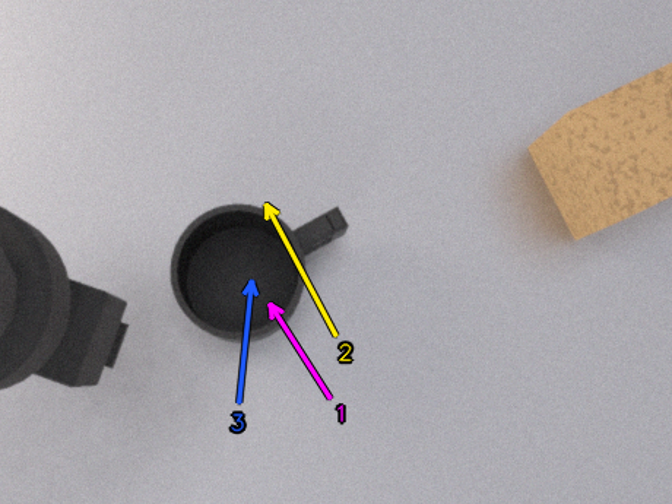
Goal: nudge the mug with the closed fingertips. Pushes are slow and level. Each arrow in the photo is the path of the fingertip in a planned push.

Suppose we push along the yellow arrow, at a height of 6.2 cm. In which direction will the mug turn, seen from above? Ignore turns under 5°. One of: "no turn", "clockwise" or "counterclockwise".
counterclockwise
